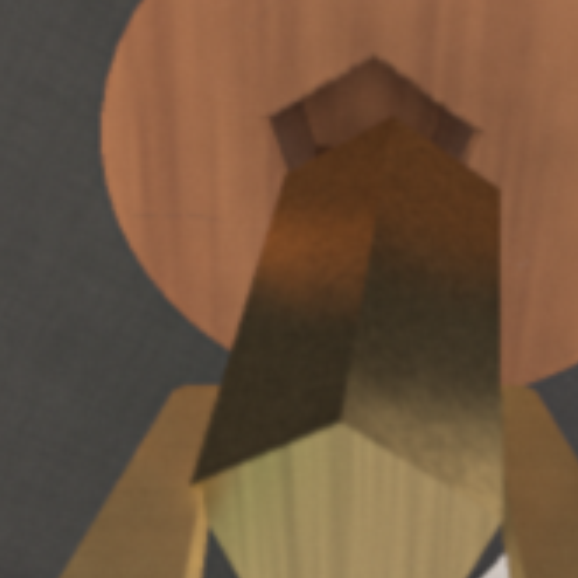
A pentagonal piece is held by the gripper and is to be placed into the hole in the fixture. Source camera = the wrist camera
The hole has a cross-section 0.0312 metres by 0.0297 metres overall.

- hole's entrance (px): (369, 156)
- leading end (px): (391, 210)
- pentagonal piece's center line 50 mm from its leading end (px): (343, 533)
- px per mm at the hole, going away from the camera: 5.6
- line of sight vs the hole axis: 31.7°
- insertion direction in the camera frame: [0.05, -0.42, 0.91]
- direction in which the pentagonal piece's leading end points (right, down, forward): [0.12, -0.47, 0.87]
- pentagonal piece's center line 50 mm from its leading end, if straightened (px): (383, 514)
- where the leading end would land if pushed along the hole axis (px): (392, 153)
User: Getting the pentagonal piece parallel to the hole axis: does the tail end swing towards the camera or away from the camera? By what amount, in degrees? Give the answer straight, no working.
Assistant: towards, 3.6°
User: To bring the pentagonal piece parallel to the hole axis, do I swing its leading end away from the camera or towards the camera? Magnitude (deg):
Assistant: away, 3.6°
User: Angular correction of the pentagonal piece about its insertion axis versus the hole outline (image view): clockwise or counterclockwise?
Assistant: clockwise
